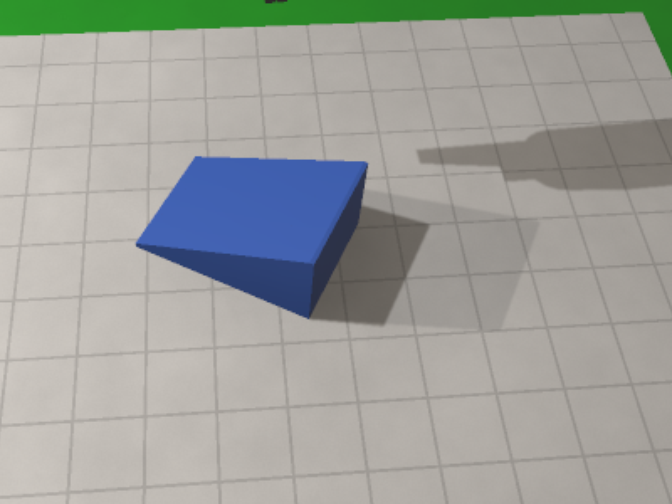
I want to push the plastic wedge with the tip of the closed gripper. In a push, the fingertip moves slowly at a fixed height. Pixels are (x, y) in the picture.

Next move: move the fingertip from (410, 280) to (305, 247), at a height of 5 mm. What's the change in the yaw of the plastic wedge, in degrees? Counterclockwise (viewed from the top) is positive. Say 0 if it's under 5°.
0
